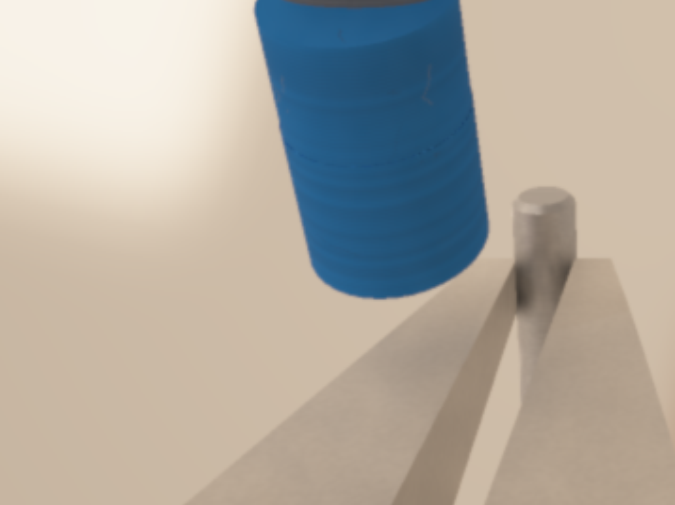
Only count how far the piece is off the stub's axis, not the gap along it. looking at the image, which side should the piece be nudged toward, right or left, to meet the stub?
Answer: right

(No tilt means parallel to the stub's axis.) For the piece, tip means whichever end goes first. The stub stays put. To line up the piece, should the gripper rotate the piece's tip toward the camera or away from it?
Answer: Rotate the tip 18° toward the camera.

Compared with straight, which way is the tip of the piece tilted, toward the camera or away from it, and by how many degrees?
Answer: Away from the camera, 18°

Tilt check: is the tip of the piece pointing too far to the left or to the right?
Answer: right

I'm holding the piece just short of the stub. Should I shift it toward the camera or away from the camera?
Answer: I should shift it away from the camera.

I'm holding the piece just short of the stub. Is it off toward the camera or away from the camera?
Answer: It's off toward the camera.
